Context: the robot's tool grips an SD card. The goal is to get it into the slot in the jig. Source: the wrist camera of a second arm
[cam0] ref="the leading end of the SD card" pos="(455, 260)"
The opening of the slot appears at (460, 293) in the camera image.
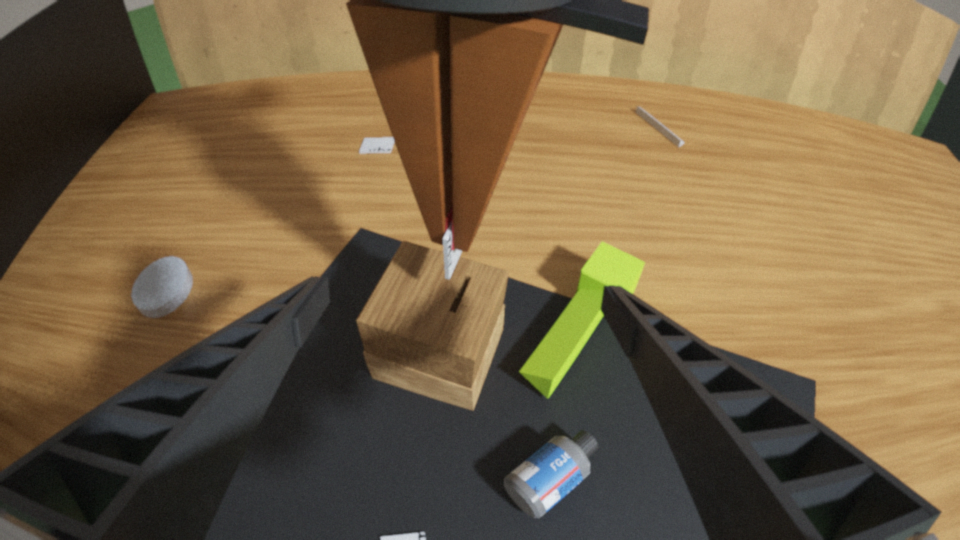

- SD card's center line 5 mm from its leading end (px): (455, 254)
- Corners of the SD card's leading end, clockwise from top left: (461, 241), (465, 242), (449, 279), (445, 278)
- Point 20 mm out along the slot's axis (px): (461, 270)
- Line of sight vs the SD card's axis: 35°
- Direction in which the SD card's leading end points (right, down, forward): [-0.03, 0.56, 0.83]
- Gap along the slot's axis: 25 mm
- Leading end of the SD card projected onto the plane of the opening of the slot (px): (454, 290)
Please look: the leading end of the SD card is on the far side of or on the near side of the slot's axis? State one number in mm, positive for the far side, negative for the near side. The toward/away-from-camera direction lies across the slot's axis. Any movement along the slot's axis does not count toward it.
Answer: 2
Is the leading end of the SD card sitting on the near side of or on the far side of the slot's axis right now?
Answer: Far side
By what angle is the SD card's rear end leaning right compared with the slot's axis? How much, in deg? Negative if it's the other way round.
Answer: -2
